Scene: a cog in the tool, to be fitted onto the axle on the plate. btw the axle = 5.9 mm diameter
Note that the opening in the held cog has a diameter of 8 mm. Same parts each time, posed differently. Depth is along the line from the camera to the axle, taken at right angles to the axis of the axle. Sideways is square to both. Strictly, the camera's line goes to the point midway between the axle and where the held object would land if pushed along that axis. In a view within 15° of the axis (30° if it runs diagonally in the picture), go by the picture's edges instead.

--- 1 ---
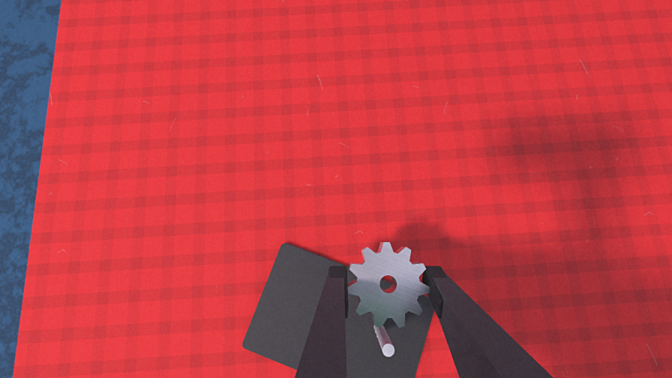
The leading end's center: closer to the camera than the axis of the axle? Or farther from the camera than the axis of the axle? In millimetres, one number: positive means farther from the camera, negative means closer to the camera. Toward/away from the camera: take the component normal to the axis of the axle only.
-29
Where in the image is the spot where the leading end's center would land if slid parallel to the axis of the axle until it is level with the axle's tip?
(383, 280)
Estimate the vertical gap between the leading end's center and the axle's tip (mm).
3 mm

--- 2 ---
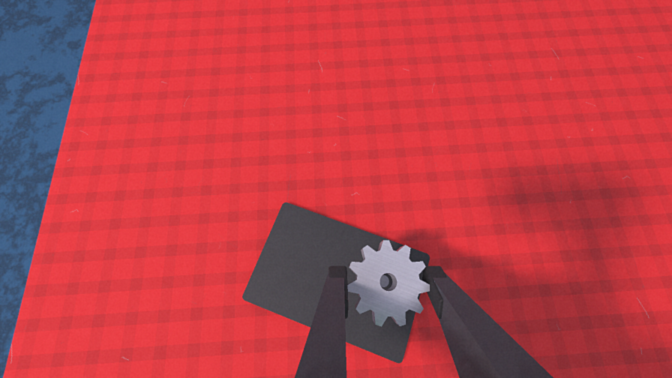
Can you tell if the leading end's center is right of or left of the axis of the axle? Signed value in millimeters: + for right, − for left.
0
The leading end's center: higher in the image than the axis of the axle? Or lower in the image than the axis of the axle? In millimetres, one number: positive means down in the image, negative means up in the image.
0
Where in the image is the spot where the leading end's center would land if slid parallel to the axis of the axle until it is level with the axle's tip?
(383, 281)
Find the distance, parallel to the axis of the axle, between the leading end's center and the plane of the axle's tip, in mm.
Hard to tell from nearly end-on: about 1 to 18 mm. A look from the side would settle it.
